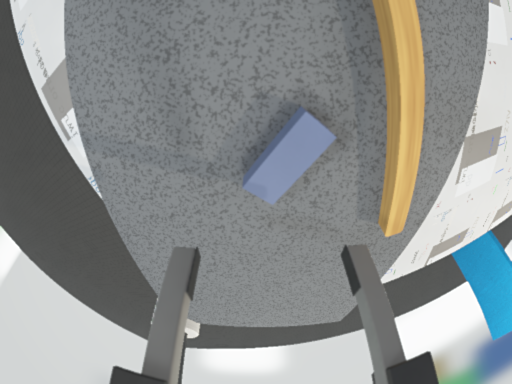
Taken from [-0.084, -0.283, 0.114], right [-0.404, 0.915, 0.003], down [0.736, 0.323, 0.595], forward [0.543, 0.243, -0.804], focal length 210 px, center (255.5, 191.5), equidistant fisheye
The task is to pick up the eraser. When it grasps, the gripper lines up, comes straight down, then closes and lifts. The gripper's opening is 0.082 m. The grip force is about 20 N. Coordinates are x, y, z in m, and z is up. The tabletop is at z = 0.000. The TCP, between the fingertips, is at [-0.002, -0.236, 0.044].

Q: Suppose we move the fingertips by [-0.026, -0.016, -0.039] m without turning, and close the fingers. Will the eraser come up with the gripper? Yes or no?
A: Yes
